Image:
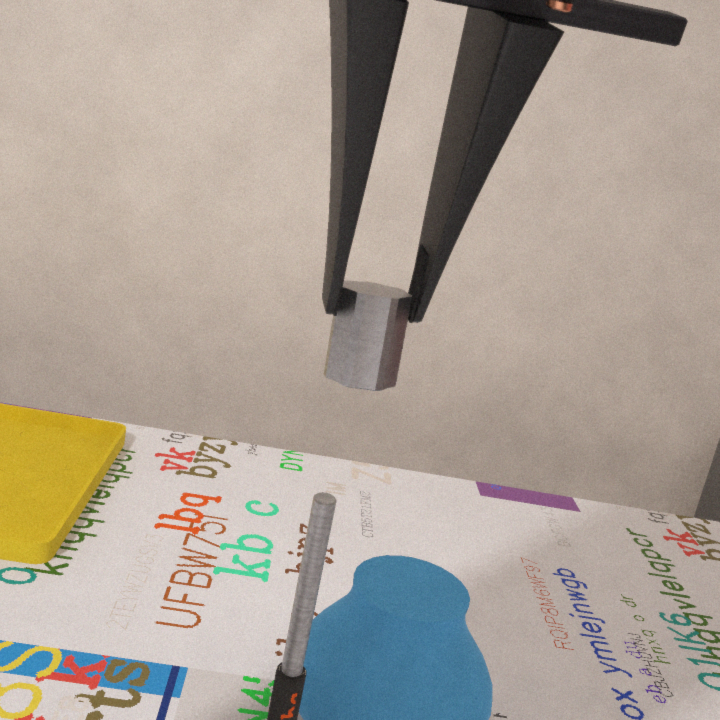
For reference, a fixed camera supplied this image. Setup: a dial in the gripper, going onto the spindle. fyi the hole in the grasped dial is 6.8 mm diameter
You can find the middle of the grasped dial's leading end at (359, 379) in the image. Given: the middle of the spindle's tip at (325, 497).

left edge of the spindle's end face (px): (315, 495)
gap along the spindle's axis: 37.9 mm
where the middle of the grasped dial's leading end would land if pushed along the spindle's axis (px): (334, 503)
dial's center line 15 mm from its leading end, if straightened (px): (370, 325)

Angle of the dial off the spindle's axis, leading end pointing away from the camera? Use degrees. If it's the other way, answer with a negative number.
-8

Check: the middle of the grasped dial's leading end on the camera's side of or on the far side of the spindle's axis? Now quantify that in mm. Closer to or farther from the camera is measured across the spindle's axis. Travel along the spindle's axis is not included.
1.8 mm to the camera's side

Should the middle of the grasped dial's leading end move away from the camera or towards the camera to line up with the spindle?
away

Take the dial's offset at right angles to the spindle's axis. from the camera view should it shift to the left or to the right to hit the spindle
to the left

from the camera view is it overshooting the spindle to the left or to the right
to the right
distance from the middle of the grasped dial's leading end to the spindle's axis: 3.4 mm
